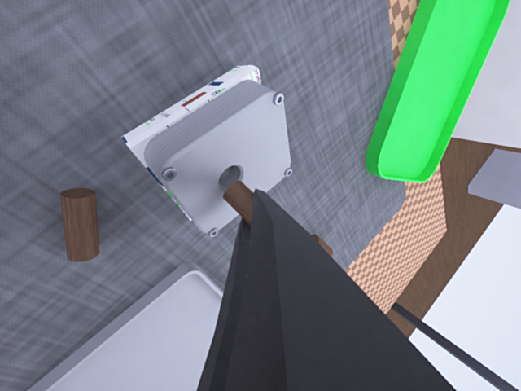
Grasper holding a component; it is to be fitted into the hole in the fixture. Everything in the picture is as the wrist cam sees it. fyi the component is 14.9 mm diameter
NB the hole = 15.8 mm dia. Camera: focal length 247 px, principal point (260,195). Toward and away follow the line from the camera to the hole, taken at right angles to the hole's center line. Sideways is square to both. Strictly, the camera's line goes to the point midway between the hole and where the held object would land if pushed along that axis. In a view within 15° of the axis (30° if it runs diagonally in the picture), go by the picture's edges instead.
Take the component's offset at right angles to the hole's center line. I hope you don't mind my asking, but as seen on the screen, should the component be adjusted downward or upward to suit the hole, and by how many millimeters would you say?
Upward, 4.6 mm

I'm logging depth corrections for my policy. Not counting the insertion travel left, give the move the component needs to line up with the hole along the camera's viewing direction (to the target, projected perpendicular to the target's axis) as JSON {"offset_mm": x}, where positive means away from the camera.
{"offset_mm": -3.4}

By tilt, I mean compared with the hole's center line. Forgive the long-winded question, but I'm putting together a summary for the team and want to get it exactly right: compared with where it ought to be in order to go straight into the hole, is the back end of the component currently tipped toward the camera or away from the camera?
Away
